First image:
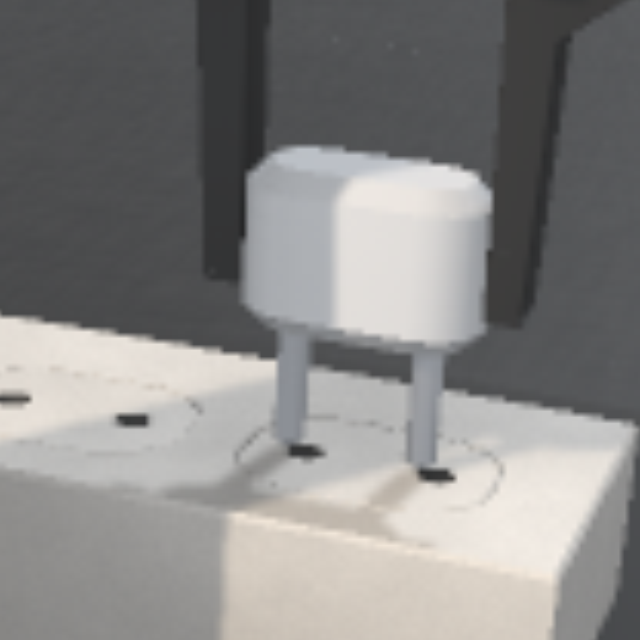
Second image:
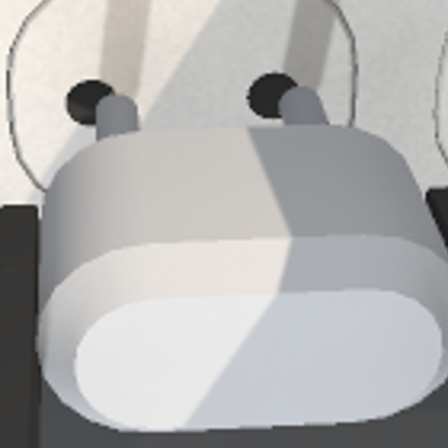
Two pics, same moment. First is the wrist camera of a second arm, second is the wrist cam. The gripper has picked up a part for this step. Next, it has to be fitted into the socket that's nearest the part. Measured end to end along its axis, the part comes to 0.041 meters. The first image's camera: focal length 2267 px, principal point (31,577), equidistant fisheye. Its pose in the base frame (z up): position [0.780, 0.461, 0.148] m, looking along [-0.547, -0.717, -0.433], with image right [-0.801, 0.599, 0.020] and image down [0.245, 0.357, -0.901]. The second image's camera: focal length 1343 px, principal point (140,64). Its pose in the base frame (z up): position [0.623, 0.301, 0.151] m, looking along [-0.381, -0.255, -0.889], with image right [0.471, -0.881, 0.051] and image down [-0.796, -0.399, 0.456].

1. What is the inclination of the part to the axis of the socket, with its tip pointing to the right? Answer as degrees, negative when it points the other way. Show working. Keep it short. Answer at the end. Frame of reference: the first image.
Tip at (353,451)
30 mm back along its center line: (368,248)
If it were straight, that would be at (369,247)
The difference has a component of 0.8 px to the left
At about 7.46 px/mm, that's 0.8 / 7.46 = 0.1 mm
Its rear end leans asin(0.1 / 30) = 0° that way
=> 0

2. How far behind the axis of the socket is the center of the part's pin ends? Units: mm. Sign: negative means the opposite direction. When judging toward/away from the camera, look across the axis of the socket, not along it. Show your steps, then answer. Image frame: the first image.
The first image: tip at (353,451), socket at (370,463)
The second image: tip at (208,106), socket at (182,99)
Let g be the gap along the axis, d the offset away from the first image's camera, and s the offset to the right in the first image
s ≈ -2.4 mm
In the first image it looks 1.4 mm out along the axis: 0.93 g + 0.38 d = 1.4
In the second image it looks 1.1 mm out along the axis: 0.49 g + 0.87 d + 0.1 s = 1.1
Solving: g = 1.1 mm, d = 0.9 mm
=> 0.9

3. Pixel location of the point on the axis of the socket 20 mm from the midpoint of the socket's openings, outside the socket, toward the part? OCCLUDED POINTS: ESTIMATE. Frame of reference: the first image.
(381,328)

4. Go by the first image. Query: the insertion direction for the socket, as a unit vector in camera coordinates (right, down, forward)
[-0.02, 0.90, 0.43]

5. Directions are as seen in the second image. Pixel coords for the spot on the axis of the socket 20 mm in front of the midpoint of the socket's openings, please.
(200,204)

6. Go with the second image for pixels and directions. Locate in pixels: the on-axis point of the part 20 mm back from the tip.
(229,210)

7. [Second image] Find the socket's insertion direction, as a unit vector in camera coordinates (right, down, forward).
[-0.05, -0.46, 0.89]

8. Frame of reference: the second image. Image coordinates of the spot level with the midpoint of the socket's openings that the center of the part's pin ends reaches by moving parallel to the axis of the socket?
(207,100)

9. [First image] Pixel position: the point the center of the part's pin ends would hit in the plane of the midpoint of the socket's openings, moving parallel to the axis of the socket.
(353,459)

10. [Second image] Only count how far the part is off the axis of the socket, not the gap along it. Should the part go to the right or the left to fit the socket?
It should go to the left.

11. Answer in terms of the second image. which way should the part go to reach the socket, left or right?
left
